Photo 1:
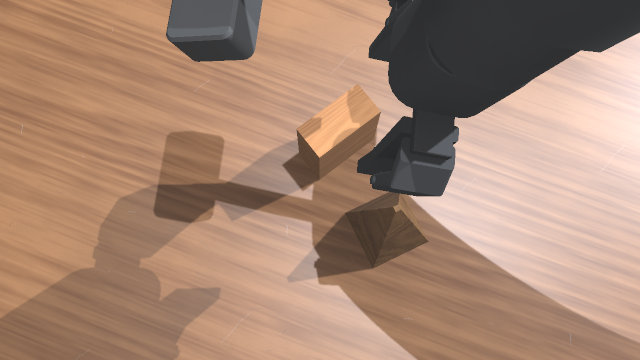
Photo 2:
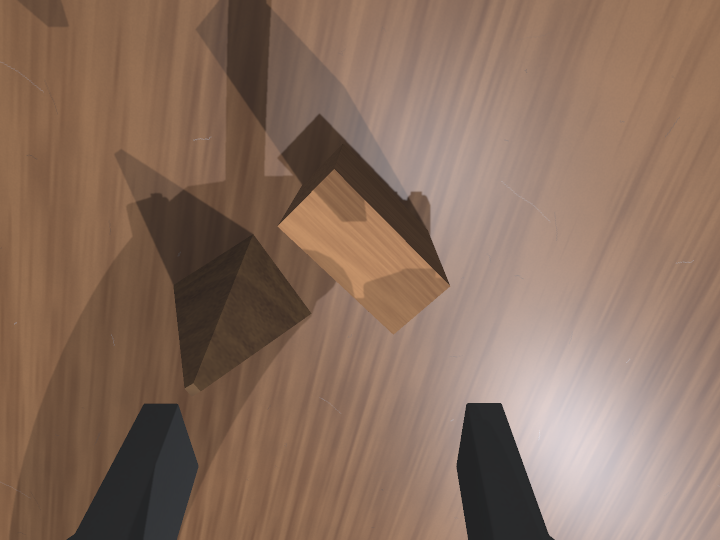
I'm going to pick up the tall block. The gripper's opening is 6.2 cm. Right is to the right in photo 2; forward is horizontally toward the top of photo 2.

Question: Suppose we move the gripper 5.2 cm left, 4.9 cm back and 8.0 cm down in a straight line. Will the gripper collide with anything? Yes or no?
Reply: No
